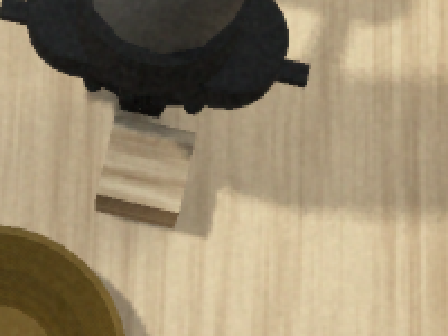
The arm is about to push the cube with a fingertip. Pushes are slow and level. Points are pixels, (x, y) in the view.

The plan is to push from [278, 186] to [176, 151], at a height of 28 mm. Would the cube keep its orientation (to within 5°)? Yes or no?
No
